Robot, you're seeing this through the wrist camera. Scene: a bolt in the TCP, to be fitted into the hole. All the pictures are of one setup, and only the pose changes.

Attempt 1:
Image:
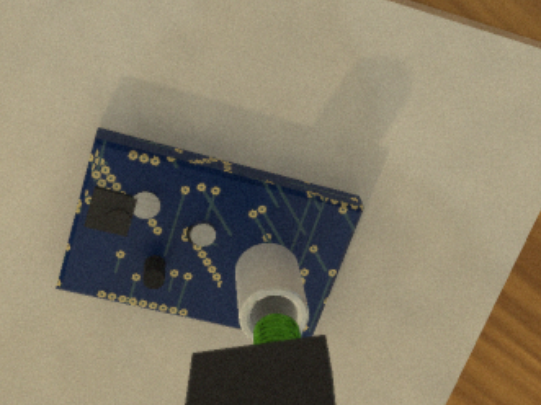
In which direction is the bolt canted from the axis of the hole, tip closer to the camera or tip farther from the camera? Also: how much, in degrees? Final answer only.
closer, 5°
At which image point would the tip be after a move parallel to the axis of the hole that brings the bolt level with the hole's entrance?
(271, 296)

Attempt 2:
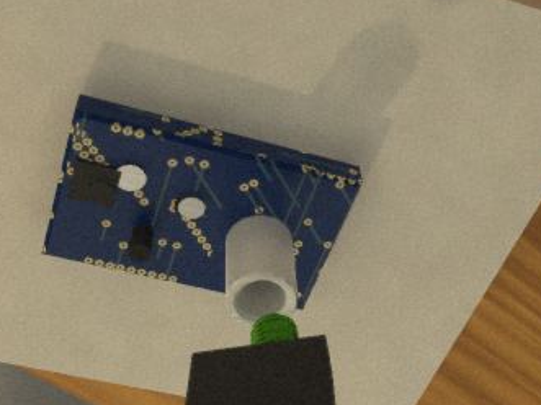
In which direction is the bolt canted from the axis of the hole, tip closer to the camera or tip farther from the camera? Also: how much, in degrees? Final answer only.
farther, 4°
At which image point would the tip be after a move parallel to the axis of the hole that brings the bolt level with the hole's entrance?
(272, 300)

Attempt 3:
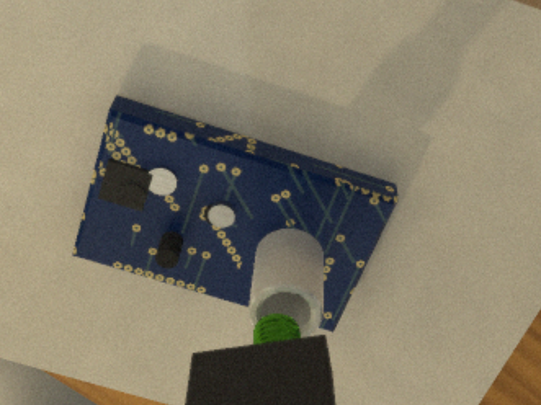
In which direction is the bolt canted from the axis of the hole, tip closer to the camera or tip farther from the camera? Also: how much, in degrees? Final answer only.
farther, 1°
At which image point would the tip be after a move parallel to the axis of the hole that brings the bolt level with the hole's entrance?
(277, 319)

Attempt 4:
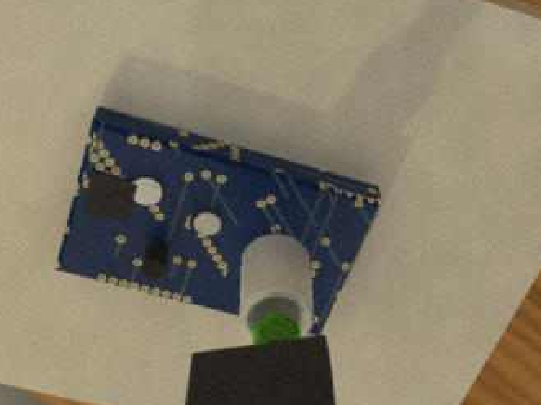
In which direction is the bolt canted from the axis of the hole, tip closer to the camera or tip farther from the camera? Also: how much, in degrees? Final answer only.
0°
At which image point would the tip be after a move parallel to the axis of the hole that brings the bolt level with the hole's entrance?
(276, 319)

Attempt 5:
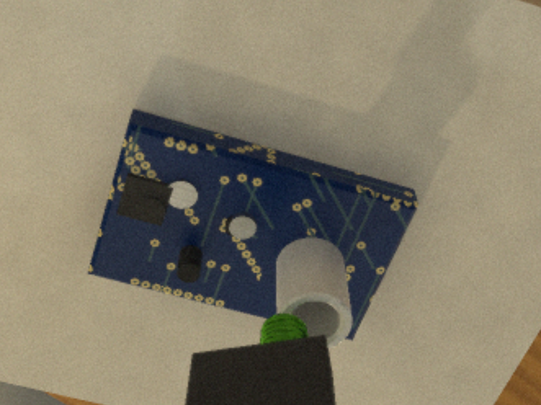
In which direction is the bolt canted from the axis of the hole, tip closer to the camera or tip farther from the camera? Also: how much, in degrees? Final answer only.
0°
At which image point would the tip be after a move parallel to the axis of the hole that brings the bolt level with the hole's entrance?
(284, 325)

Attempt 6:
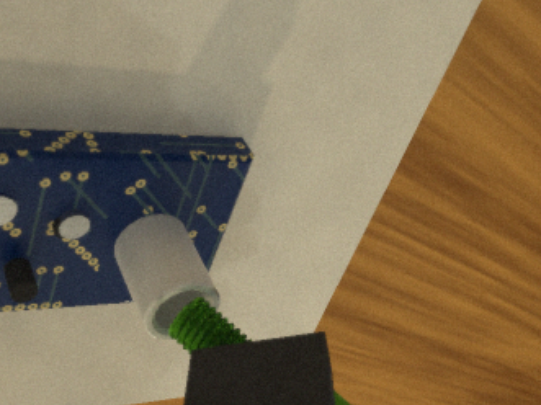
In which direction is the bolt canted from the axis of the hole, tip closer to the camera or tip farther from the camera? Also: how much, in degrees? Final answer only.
closer, 20°
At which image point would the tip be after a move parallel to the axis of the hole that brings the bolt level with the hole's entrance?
(181, 306)

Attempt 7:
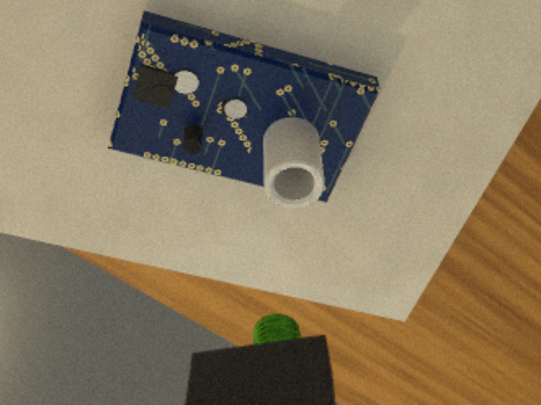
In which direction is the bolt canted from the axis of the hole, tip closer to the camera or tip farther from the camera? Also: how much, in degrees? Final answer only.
farther, 7°
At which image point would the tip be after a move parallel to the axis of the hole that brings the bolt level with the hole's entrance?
(271, 176)

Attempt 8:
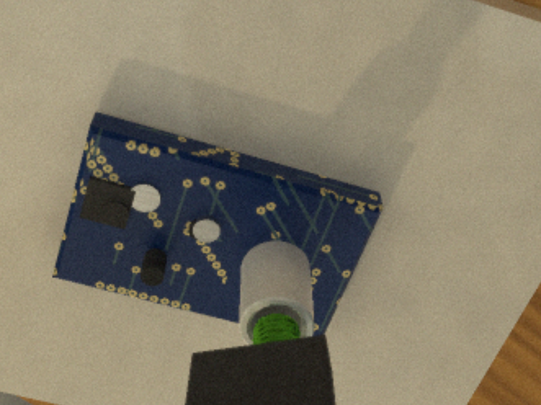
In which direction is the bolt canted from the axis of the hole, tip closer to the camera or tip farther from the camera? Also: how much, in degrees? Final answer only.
0°
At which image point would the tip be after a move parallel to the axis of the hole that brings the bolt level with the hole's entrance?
(276, 328)
